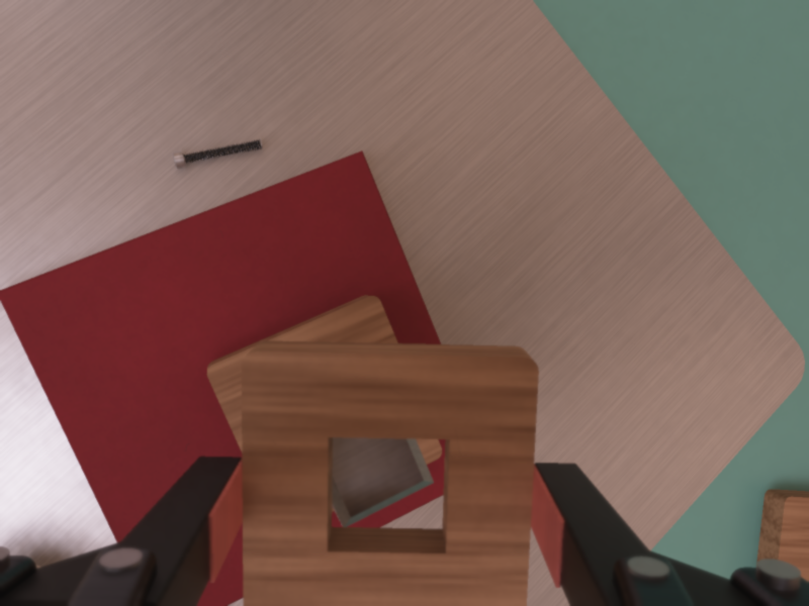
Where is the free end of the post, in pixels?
(372, 462)
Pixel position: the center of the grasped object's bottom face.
(388, 475)
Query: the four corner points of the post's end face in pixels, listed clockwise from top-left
(318, 443), (393, 408), (424, 480), (350, 517)
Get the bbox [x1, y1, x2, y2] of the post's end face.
[318, 408, 424, 517]
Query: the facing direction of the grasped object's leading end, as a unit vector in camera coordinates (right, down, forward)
[-0.01, -0.14, 0.99]
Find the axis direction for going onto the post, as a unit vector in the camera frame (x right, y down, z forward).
[-0.25, -0.02, 0.97]
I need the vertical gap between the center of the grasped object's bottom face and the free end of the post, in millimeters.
8.4
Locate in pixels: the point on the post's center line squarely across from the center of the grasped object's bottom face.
(381, 473)
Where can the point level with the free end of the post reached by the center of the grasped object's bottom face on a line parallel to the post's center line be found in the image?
(378, 464)
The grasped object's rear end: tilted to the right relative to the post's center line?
No
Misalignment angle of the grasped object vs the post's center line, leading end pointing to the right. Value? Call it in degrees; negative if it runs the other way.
13
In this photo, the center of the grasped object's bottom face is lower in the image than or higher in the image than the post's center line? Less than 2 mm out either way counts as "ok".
ok
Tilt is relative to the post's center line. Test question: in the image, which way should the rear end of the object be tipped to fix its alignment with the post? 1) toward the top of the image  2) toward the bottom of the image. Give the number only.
1
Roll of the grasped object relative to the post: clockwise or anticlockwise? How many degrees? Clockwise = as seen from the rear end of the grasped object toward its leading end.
23° clockwise
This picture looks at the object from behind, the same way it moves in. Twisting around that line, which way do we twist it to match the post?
Counterclockwise.
